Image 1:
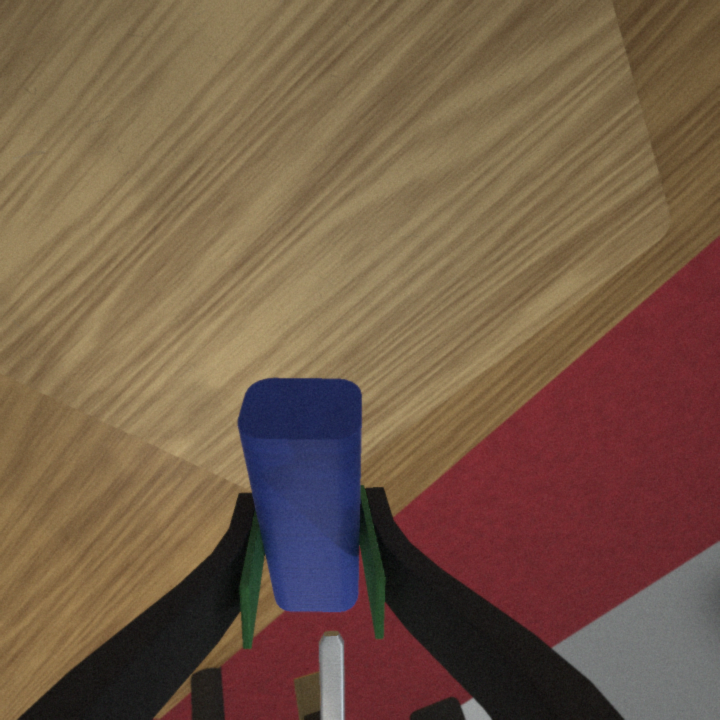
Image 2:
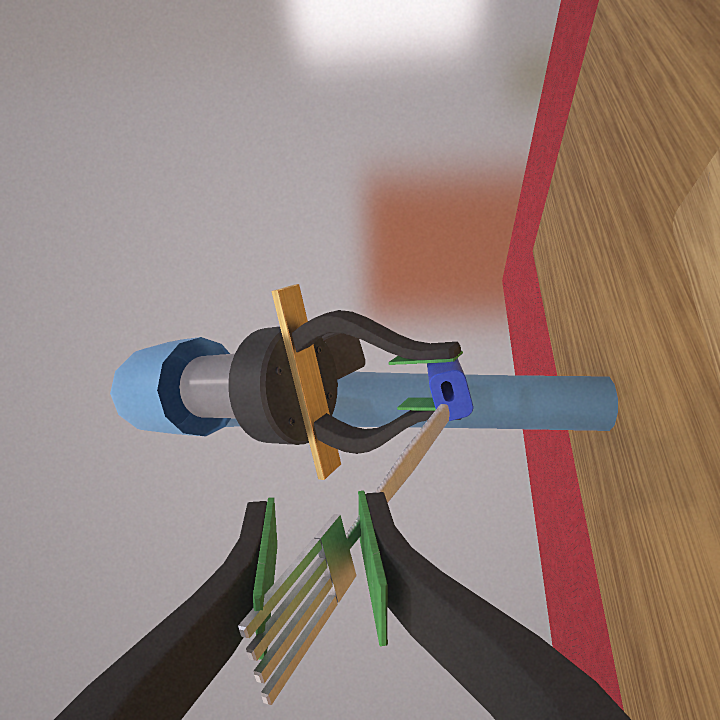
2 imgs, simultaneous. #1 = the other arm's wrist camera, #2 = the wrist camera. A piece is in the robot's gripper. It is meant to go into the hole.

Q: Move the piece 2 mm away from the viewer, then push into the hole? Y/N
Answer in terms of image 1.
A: No. Tilt the piece's tail end 2° to the right and 21° away from the viewer, pivoting on its leading end. Twist it 4° anticlockwise, as seen from its tail end. Then make that move, and guide it straight in.

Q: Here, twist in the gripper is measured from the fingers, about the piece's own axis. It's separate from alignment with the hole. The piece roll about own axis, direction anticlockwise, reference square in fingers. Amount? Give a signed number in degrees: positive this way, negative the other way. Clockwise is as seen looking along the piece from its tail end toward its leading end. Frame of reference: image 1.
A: +14

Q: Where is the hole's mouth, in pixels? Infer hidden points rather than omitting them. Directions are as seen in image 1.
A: (326, 585)

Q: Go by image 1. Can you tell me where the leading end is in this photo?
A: (331, 633)

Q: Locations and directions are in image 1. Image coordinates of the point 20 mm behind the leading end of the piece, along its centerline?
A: (331, 678)

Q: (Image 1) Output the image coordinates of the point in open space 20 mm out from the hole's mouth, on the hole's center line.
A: (328, 614)

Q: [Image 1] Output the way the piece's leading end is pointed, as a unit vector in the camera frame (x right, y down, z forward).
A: [0.01, -0.95, -0.30]

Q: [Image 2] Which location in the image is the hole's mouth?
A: (447, 391)

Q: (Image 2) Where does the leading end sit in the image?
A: (446, 409)

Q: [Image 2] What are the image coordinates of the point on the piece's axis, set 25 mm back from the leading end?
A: (428, 434)

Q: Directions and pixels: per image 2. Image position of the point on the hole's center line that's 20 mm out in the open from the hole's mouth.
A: (450, 404)

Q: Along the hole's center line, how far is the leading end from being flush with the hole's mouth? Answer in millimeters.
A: 29 mm

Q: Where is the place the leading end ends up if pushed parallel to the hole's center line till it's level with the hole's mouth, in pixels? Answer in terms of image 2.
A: (442, 391)

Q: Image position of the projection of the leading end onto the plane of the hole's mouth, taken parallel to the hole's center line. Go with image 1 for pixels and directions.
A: (328, 593)
